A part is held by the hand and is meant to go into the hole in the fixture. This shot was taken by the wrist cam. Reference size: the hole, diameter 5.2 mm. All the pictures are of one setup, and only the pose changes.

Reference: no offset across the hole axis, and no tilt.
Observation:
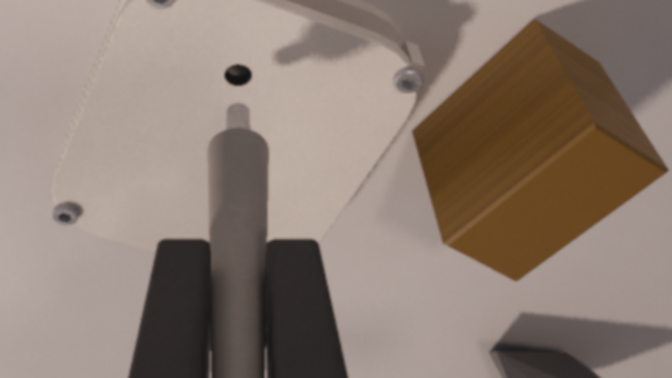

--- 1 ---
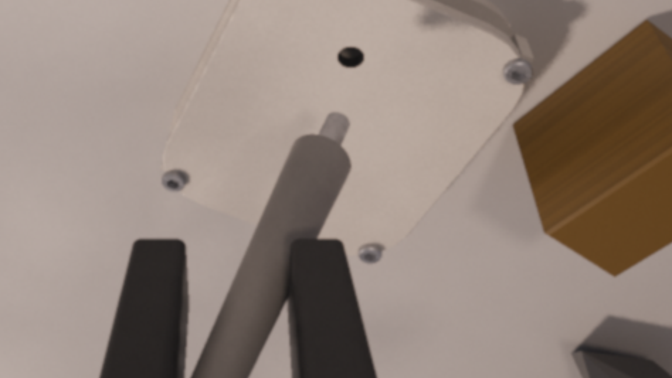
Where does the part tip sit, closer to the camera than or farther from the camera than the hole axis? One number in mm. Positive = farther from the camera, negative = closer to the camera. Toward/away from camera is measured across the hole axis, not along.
-1.6

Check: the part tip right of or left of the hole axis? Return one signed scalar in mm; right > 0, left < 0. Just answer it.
-2.7
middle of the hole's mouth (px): [350, 57]

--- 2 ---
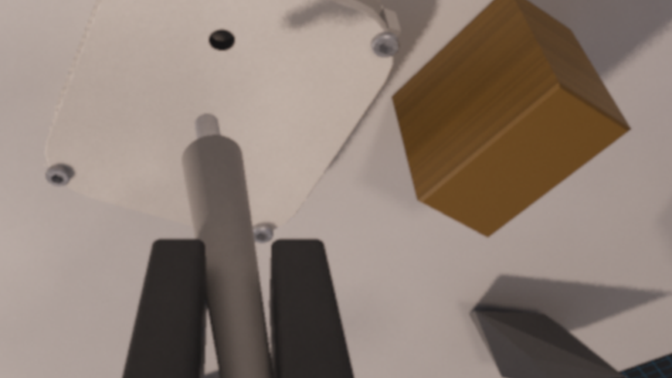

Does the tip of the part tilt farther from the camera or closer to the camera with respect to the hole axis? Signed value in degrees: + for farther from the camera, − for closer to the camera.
4.9

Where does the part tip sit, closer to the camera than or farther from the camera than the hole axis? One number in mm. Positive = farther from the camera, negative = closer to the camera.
4.0

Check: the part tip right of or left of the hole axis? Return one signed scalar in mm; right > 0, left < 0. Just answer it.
-2.4
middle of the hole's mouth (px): [221, 40]

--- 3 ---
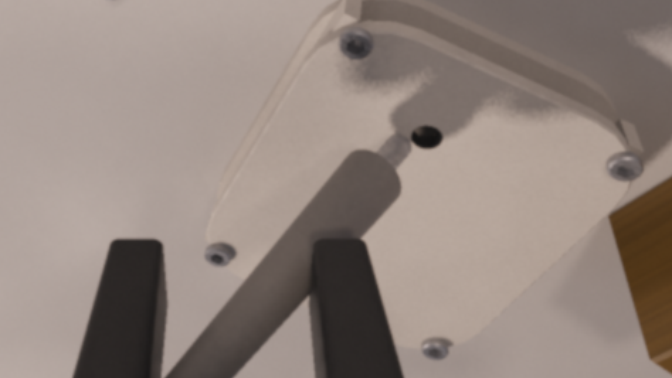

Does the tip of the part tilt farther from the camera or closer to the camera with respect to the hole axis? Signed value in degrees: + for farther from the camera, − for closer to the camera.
5.1

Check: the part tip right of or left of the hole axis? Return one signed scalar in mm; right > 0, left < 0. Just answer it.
-4.6
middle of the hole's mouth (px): [426, 137]

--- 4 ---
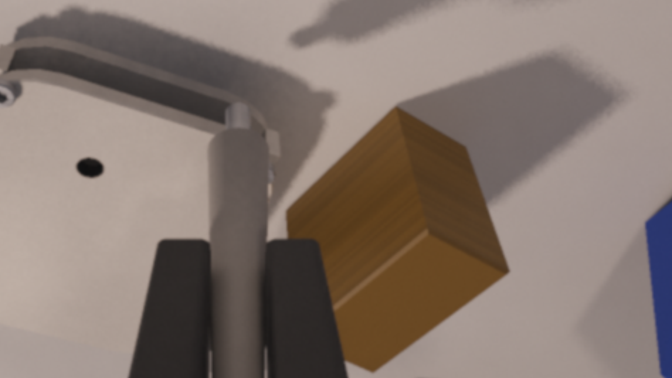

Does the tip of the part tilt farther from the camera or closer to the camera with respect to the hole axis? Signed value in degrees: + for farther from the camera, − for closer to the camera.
0.0

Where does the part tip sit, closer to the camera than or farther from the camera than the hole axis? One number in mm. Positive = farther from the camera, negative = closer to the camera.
-19.0

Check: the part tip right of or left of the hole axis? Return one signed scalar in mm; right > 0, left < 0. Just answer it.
27.0
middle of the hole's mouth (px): [90, 167]

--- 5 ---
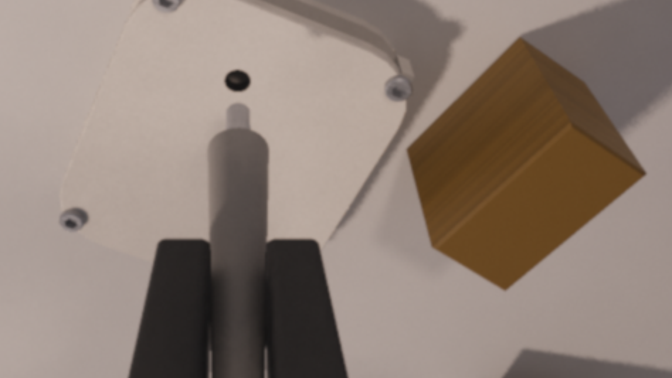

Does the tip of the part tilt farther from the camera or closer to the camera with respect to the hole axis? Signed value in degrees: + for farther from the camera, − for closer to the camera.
-6.2

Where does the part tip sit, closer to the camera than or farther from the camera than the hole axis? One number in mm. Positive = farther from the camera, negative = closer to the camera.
-5.3

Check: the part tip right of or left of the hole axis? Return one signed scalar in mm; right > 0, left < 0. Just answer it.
0.5
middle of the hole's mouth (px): [237, 81]
